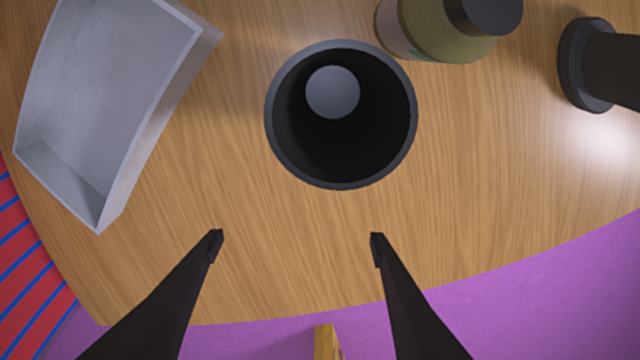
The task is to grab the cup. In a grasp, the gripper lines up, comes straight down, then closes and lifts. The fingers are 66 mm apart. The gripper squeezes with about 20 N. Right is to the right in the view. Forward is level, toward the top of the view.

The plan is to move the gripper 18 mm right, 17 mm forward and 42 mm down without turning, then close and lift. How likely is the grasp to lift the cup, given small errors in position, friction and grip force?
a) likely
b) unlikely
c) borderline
b

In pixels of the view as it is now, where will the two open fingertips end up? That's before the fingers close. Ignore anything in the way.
(272, 166) and (392, 167)

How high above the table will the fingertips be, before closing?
66 mm

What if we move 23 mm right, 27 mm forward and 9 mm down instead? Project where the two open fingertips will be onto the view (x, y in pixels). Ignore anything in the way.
(273, 170) and (421, 172)

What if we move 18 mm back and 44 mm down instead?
(247, 220) and (357, 222)
